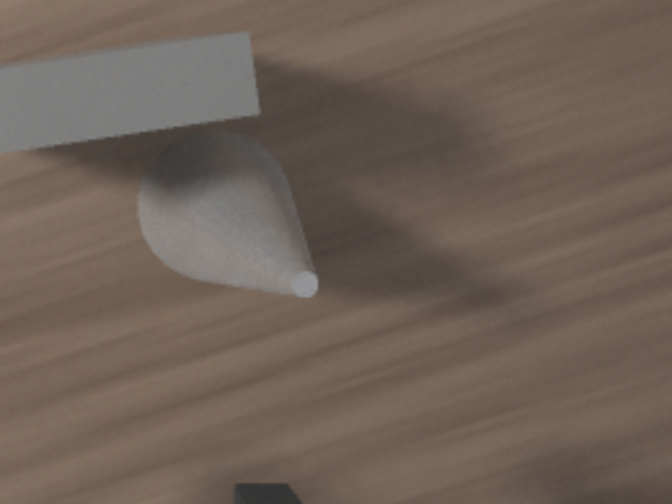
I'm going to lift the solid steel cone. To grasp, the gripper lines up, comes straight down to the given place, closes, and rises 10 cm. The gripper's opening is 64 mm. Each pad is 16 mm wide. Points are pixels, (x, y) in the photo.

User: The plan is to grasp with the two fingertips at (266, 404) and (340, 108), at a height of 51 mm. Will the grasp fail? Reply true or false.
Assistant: false
